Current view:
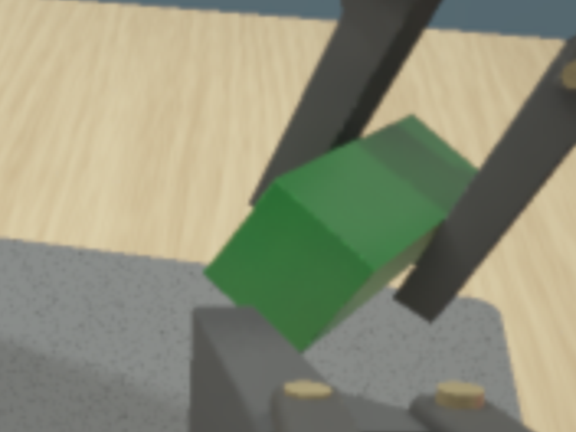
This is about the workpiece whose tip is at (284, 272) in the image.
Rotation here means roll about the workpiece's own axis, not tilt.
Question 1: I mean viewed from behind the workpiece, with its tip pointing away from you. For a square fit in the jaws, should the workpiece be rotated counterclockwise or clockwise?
clockwise
